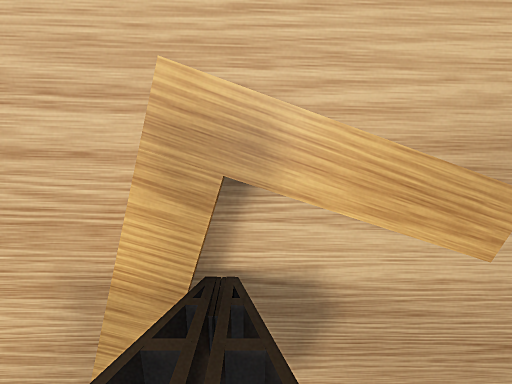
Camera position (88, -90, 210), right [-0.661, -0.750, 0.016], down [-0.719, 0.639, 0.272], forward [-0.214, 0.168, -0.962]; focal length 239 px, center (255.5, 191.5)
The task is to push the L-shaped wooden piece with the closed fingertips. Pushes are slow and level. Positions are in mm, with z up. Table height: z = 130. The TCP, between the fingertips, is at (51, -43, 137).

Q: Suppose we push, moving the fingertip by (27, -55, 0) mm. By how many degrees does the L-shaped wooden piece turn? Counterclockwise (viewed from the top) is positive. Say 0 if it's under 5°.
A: 0

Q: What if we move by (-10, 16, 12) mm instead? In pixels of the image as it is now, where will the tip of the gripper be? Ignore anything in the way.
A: (204, 364)

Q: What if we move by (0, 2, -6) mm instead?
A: (219, 286)

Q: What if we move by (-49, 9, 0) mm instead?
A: (288, 381)
